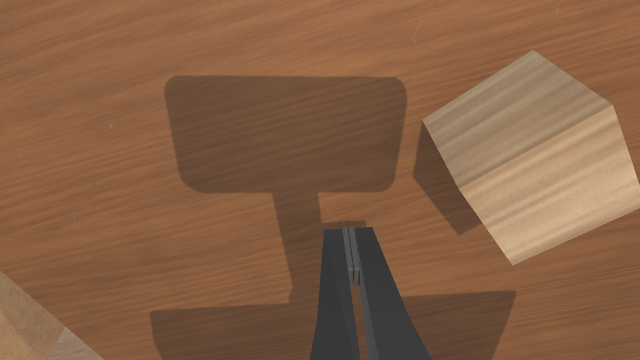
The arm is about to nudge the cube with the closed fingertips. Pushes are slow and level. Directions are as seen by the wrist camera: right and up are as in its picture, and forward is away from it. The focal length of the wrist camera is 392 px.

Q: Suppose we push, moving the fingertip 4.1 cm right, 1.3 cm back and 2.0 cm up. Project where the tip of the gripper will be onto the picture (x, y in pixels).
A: [479, 179]

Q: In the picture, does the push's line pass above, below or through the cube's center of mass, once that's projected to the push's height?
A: Below it

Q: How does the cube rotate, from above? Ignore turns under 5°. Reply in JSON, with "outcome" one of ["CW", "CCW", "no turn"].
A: {"outcome": "CCW"}
